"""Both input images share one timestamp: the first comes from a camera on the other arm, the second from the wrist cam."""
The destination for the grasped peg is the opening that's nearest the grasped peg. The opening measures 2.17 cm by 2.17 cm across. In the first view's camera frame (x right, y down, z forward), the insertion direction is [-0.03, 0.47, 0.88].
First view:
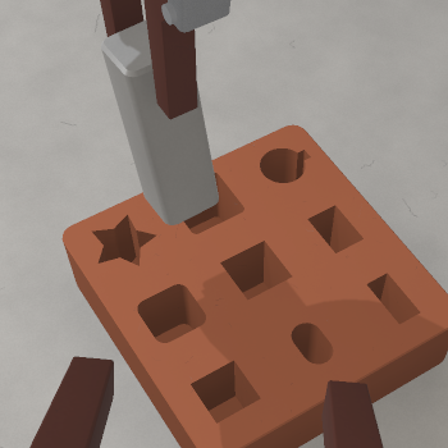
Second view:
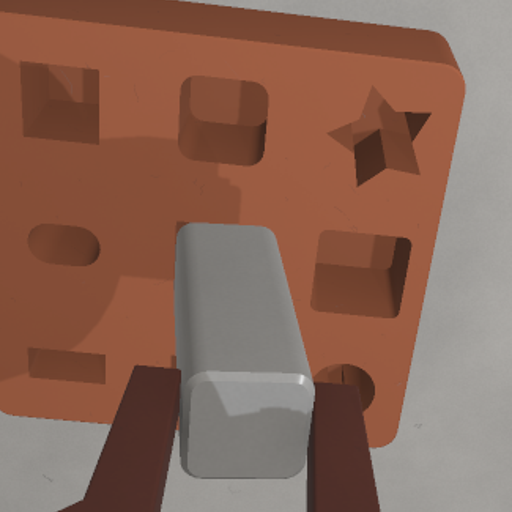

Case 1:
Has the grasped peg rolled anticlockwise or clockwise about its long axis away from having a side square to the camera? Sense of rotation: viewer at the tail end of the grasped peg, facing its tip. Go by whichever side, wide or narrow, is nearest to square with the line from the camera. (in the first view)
Anticlockwise
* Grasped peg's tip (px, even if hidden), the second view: [224, 267]
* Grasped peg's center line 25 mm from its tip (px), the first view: [168, 141]
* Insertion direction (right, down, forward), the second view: [-0.01, -0.55, 0.84]
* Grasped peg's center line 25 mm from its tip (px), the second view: [232, 325]
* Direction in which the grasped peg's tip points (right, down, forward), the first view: [0.07, 0.54, 0.84]
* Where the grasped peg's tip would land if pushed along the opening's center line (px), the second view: [239, 169]
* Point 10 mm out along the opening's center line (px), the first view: [169, 298]
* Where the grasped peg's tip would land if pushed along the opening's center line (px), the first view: [192, 290]
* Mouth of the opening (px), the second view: [222, 121]
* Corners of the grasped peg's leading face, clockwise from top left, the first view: [145, 195], [192, 171], [219, 202], [171, 227]
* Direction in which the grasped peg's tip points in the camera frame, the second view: [-0.14, -0.52, 0.84]
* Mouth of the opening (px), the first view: [171, 313]

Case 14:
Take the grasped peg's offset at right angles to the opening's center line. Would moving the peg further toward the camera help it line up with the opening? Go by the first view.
Yes

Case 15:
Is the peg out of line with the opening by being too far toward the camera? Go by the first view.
No
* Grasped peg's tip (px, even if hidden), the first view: [181, 198]

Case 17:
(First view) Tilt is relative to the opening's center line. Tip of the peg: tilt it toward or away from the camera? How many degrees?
Away, 6°

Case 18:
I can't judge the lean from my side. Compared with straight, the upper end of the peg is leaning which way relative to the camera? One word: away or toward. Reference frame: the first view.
away

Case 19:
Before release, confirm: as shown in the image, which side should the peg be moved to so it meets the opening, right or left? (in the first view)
Left

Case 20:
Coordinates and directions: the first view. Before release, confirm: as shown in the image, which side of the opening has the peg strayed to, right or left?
Right
